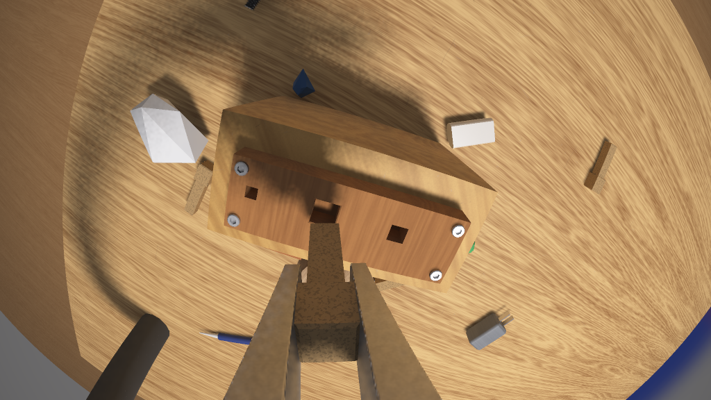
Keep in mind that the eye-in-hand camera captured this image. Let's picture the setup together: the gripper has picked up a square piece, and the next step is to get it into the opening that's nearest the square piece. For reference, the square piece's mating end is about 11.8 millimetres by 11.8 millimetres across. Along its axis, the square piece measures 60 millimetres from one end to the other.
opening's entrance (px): [324, 214]
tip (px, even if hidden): [324, 234]
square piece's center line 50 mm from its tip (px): [327, 320]
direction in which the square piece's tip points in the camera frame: [-0.10, -0.40, 0.91]
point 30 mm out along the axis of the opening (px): [316, 247]
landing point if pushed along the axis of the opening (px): [328, 218]
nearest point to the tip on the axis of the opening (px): [320, 229]
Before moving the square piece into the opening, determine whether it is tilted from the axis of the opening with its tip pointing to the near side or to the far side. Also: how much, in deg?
0°
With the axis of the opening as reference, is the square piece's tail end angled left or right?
right
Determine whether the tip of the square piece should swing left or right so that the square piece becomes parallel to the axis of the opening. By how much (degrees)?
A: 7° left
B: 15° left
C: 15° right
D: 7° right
D
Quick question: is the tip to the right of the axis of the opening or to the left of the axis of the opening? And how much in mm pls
right, 2.3 mm
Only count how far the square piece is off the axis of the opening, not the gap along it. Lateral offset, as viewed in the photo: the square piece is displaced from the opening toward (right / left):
Right
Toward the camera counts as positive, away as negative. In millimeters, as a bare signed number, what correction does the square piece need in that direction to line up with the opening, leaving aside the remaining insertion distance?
1.8
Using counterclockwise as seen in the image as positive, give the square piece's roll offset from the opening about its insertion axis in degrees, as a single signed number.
15
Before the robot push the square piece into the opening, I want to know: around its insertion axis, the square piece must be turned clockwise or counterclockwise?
Clockwise
